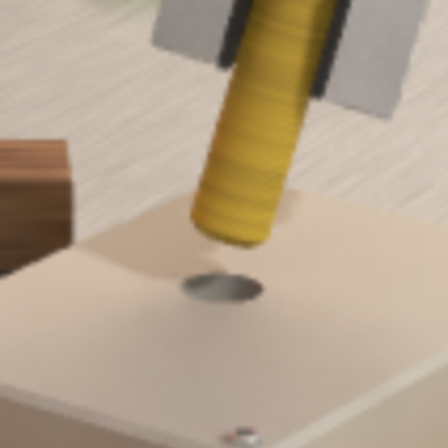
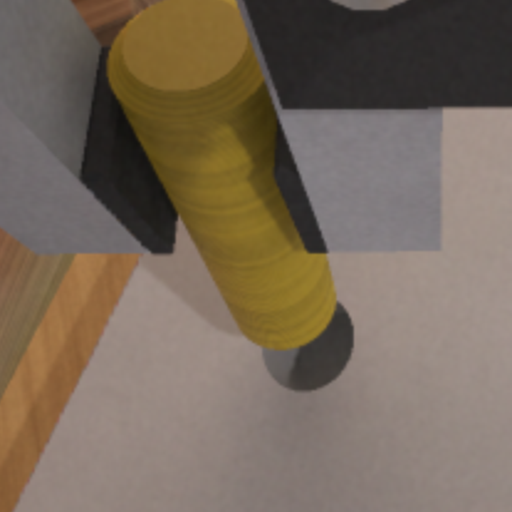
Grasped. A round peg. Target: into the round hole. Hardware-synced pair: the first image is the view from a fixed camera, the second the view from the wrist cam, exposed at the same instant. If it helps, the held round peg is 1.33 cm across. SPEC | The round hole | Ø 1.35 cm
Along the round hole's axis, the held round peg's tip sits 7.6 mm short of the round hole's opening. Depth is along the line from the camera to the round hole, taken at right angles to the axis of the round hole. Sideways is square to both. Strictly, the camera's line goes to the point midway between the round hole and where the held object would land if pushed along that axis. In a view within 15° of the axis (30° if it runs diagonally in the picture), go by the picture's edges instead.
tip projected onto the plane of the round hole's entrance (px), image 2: (308,318)
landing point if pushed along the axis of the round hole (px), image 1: (225,281)
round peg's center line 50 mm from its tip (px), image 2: (194,64)

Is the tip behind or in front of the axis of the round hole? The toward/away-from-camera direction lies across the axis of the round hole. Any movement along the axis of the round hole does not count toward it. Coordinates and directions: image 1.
behind
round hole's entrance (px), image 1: (221,287)

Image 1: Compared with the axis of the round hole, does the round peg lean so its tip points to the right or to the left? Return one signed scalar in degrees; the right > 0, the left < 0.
-16

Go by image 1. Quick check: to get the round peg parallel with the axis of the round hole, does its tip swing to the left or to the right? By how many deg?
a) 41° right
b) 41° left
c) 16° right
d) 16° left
c
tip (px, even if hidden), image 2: (286,306)
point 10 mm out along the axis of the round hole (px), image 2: (277,326)
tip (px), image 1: (225,237)
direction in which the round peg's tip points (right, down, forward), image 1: [-0.25, 0.96, 0.15]
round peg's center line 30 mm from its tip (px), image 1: (277,64)
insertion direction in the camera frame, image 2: [0.25, 0.35, 0.90]
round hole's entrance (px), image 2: (307,341)

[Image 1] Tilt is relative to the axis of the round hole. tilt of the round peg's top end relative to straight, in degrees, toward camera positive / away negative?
-7°

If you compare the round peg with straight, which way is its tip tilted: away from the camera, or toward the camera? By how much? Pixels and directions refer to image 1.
Toward the camera, 7 degrees

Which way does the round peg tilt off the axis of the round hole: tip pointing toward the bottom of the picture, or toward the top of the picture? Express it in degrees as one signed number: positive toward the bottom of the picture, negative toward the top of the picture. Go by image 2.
15

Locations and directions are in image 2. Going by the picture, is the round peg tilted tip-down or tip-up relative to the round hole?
tip-down

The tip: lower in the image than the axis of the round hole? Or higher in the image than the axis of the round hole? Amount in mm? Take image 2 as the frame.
higher, 2.8 mm

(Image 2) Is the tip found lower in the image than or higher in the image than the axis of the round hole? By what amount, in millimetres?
higher, 2.8 mm
